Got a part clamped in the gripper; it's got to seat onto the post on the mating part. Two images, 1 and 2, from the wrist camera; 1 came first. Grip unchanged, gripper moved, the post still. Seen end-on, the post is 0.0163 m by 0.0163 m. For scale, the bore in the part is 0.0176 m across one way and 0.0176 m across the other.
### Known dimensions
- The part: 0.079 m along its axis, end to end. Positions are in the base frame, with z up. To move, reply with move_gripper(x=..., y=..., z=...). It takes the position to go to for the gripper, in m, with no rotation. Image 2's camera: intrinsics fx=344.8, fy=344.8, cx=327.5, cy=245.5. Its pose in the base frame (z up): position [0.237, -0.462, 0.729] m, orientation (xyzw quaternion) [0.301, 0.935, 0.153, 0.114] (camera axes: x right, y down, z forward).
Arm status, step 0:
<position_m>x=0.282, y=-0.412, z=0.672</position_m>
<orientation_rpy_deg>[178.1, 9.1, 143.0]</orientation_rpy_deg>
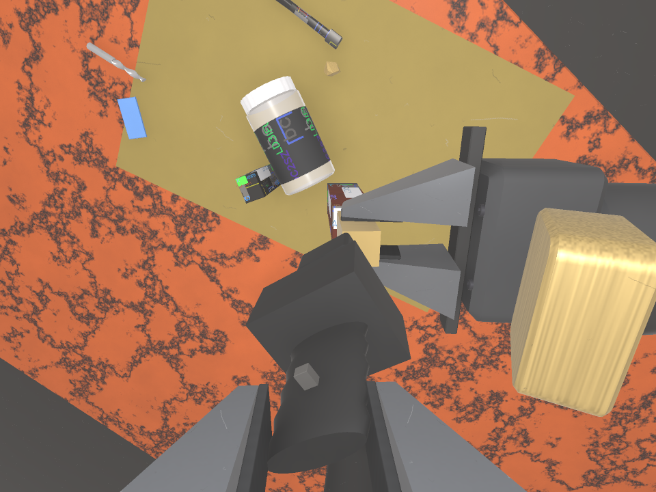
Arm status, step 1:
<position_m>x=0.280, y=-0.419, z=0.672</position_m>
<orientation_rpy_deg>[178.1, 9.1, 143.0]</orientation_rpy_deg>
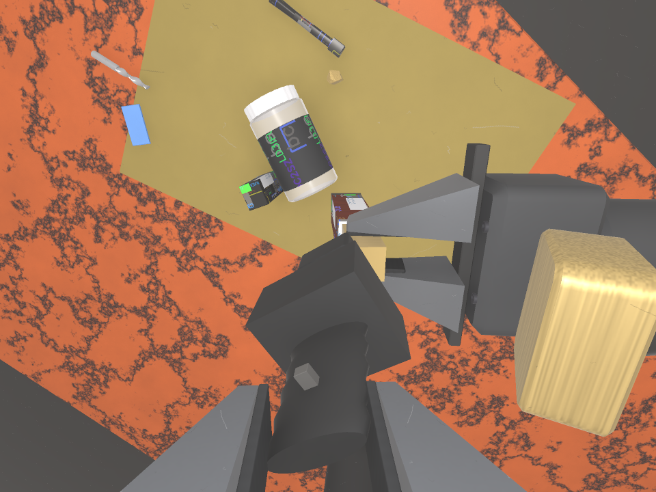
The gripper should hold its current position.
move_gripper(x=0.280, y=-0.419, z=0.672)

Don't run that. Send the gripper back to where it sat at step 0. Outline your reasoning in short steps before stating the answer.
Now at x=0.280, y=-0.419, z=0.672
Move by x=0.002, y=0.007, z=0.000
x: 0.280 + 0.002 = 0.282
y: -0.419 + 0.007 = -0.412
z: 0.672 + 0.000 = 0.672
So: move_gripper(x=0.282, y=-0.412, z=0.672)
